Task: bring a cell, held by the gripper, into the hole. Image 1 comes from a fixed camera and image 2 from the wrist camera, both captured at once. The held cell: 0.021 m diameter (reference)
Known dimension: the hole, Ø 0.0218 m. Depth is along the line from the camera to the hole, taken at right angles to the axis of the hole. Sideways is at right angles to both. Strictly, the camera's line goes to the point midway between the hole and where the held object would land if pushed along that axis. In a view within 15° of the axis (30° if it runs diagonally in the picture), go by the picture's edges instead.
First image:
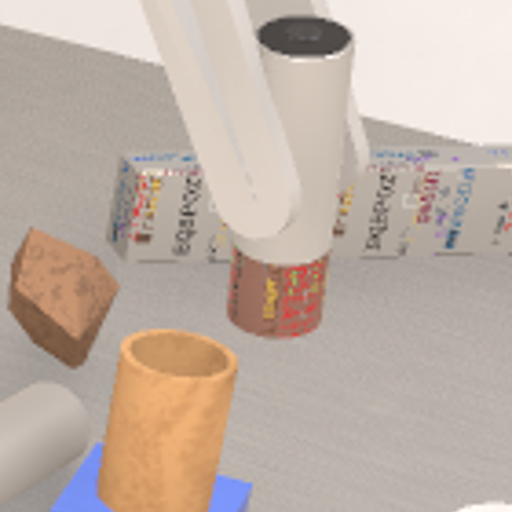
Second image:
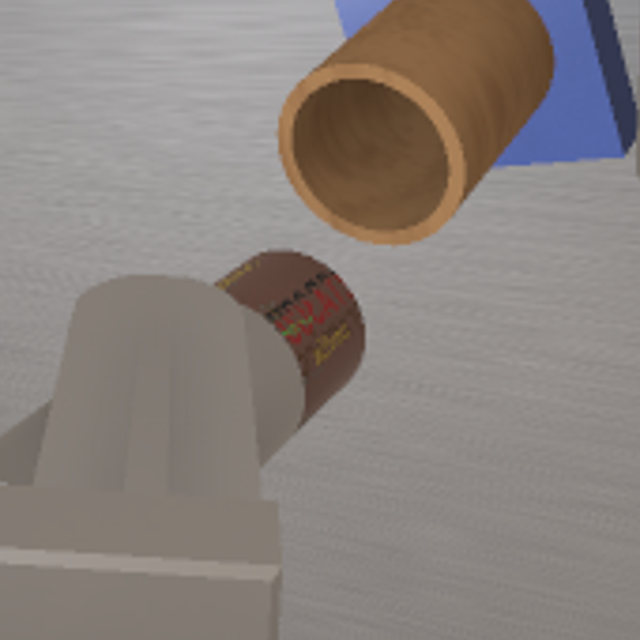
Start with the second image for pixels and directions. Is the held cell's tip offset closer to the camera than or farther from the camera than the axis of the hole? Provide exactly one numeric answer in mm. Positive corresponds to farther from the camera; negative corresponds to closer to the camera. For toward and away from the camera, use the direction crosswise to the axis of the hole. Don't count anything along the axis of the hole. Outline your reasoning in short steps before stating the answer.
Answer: The second image: tip at (294, 322), hole at (368, 156)
The first image: tip at (274, 314), hole at (179, 355)
Let g be the gap along the axis, d the offset away from the second image's camera, and s the offset to the right in the second image
s ≈ 7.4 mm
In the second image it looks 23.4 mm out along the axis: 0.57 g + 0.82 d - 0.03 s = 23.4
In the first image it looks 12.6 mm out along the axis: 0.9 g + 0.2 d + 0.38 s = 12.6
Solving: g = 5.3 mm, d = 25.1 mm
=> 25.1
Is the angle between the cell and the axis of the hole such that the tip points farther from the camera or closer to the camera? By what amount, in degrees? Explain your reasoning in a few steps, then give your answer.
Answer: If it were straight, the cell would be seen about 42° from end-on
It's seen about 33° from end-on
Its tail end leans 42 - 33 = 9° closer to the camera, so its tip points farther from the camera
=> 9° farther
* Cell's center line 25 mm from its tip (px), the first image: (284, 219)
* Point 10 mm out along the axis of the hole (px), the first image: (186, 315)
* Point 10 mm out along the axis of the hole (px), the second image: (336, 189)
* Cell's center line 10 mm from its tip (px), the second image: (261, 349)
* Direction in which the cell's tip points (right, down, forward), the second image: [0.54, -0.20, 0.82]
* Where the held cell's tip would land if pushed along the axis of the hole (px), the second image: (310, 303)
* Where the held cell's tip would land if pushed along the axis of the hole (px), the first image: (269, 335)
